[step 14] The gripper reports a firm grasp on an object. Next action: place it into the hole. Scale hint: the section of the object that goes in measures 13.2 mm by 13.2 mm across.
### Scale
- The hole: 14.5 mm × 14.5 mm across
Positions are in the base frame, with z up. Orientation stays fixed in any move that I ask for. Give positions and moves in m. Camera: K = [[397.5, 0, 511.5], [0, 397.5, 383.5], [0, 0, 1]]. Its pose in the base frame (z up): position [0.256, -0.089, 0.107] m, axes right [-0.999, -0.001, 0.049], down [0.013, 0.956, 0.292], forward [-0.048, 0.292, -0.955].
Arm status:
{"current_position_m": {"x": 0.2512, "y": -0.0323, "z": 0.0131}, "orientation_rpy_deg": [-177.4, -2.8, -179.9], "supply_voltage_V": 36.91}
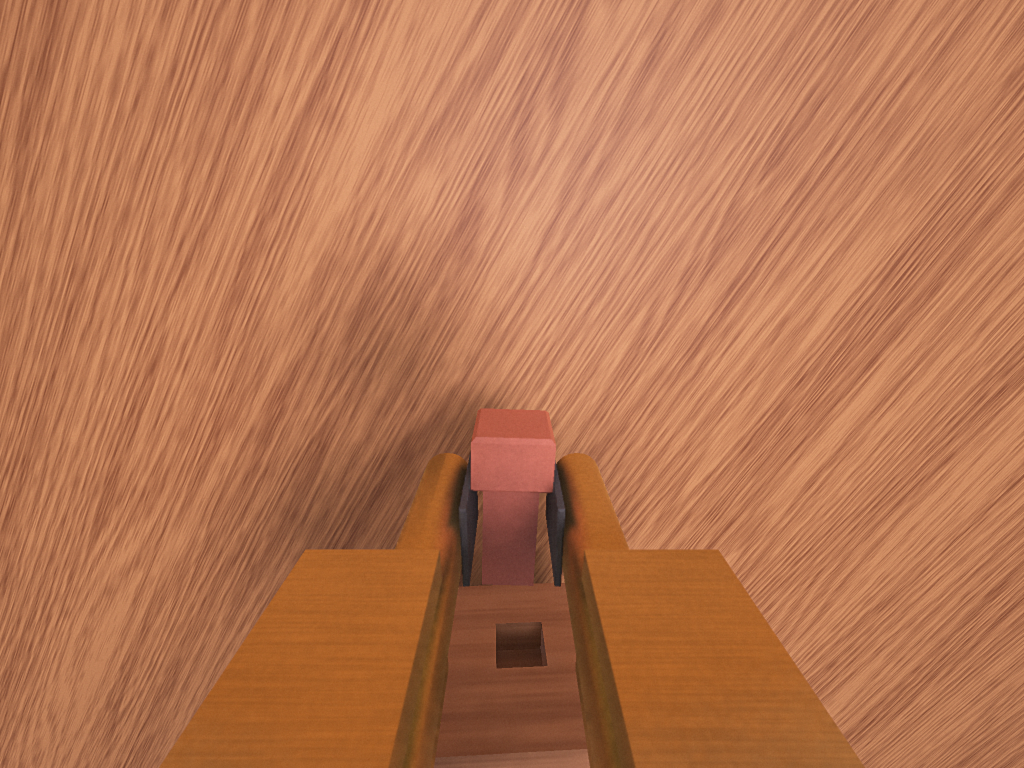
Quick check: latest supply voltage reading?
36.91 V
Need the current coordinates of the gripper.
{"x": 0.2512, "y": -0.0323, "z": 0.0131}
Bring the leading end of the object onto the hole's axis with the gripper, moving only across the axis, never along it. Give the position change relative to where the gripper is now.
{"x": -0.0038, "y": 0.0000, "z": -0.0019}
